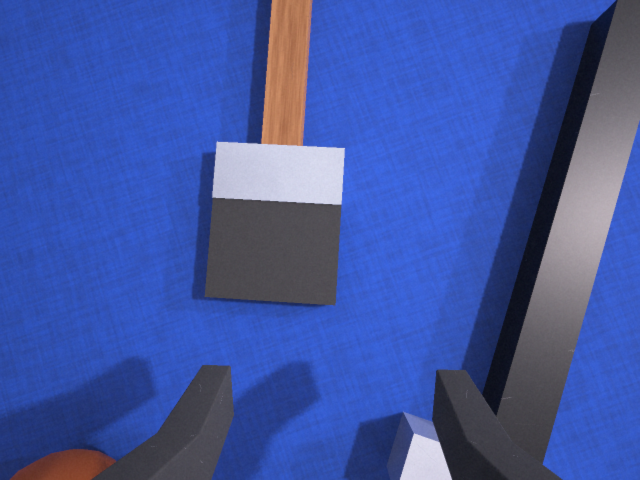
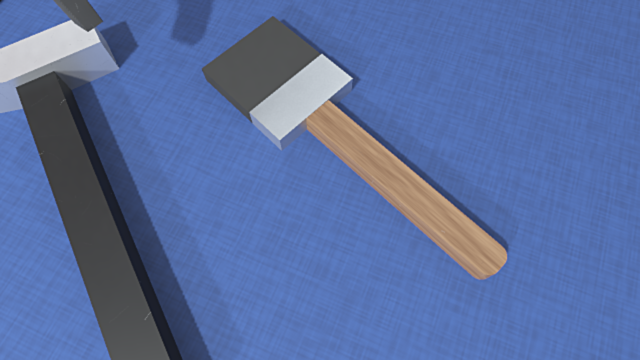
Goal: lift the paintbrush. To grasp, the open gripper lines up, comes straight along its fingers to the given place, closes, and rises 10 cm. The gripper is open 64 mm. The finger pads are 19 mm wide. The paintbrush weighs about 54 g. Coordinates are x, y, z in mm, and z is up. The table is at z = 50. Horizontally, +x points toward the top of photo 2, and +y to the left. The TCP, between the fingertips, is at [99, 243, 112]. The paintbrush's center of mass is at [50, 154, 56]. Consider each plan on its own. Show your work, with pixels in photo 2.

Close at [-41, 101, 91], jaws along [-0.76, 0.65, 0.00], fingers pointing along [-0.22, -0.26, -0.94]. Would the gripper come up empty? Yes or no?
Open fingertips: [397, 315] and [482, 203]
Their height above the table: 41 mm
Way in: clear.
Between the pads: nothing. They close 27 mm short of it.
Answer: Yes

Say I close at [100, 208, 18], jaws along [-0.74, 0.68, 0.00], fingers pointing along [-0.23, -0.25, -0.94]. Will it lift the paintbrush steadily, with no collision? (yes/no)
Open fingertips: [212, 115] and [277, 60]
Their height above the table: -32 mm
Way in: a finger hits the table at [259, 5].
Answer: no
